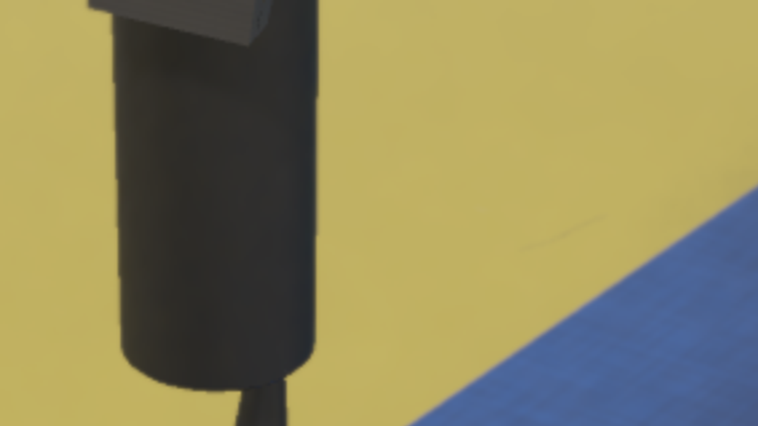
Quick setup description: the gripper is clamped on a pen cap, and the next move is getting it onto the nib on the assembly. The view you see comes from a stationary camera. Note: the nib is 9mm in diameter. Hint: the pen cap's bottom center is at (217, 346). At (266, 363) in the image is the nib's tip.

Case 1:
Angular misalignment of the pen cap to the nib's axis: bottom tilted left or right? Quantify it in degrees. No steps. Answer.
3.7° right
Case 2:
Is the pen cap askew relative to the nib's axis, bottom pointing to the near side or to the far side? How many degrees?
2.0° to the far side
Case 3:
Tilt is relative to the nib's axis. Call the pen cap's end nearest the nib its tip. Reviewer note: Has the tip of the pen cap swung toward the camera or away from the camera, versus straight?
The tip has swung 2.0° away from the camera.
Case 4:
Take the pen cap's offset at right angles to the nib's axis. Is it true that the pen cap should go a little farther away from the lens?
No
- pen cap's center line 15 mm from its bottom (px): (216, 153)
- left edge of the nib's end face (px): (246, 362)
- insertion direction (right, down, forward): [-0.03, 0.87, 0.49]
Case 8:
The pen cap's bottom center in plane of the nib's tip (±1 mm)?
yes
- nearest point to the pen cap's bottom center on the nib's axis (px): (266, 356)
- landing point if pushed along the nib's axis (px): (217, 353)
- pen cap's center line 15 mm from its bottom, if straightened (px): (230, 150)
